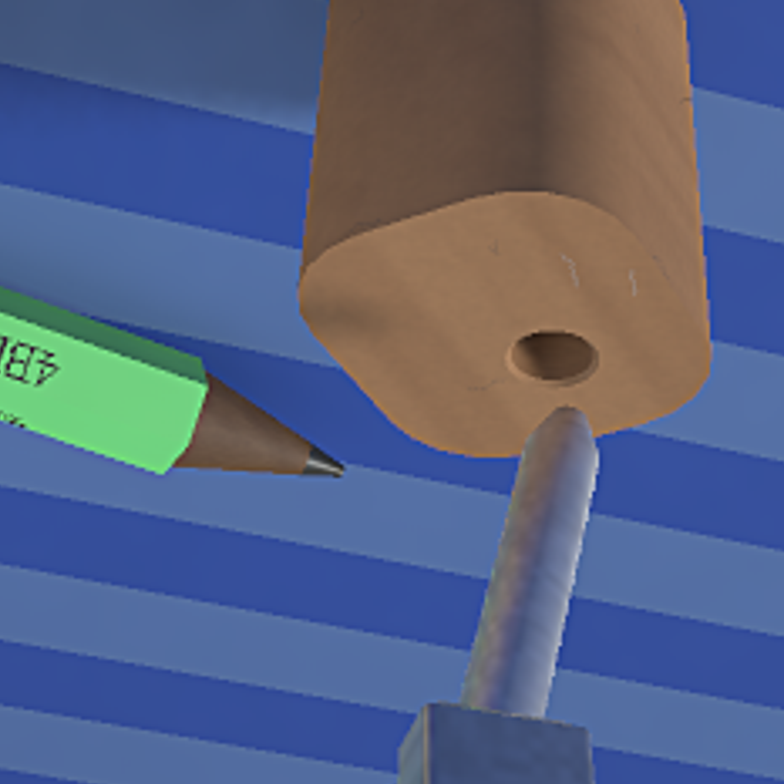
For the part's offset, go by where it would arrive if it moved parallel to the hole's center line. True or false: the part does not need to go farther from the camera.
False
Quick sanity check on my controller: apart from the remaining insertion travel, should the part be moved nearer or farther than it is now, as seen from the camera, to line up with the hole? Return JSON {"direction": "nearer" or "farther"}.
{"direction": "farther"}
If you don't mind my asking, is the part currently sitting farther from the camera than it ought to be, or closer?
closer
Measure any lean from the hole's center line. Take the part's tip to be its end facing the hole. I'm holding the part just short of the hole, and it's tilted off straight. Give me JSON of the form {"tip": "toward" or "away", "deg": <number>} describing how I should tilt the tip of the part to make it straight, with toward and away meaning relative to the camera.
{"tip": "toward", "deg": 5}
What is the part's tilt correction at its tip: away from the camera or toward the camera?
The tip needs 5° toward the camera.
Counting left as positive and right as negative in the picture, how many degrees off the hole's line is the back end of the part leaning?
11°
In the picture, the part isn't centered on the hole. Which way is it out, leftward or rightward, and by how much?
Rightward, 1.1 mm
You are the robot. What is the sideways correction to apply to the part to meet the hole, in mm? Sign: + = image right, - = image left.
-1.1 mm
